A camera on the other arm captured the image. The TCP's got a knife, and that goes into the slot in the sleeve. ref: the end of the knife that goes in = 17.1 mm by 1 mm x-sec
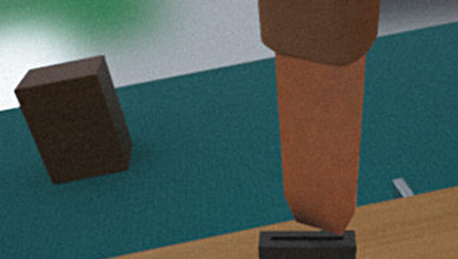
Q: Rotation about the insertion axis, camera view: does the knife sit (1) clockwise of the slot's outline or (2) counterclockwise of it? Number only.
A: 1
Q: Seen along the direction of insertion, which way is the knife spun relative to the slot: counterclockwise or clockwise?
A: It's spun clockwise.
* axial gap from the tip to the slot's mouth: 3.3 mm
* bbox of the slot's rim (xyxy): [270, 236, 344, 240]
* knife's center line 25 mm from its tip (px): (319, 143)
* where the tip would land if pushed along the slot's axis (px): (319, 239)
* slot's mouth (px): (307, 238)
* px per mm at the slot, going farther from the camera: 2.2
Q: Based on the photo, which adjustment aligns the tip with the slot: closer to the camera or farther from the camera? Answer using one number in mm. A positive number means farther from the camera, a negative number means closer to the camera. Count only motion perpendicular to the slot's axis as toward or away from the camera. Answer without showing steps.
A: 0.6
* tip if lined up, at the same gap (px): (307, 226)
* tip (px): (319, 228)
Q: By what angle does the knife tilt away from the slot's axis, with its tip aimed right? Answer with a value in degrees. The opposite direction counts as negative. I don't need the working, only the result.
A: 1
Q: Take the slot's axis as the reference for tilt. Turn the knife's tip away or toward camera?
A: toward
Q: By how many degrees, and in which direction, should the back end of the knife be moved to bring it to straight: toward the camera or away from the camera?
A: 15°, away from the camera
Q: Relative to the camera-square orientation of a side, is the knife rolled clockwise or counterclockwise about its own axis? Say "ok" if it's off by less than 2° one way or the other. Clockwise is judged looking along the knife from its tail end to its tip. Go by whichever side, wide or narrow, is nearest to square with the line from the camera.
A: clockwise
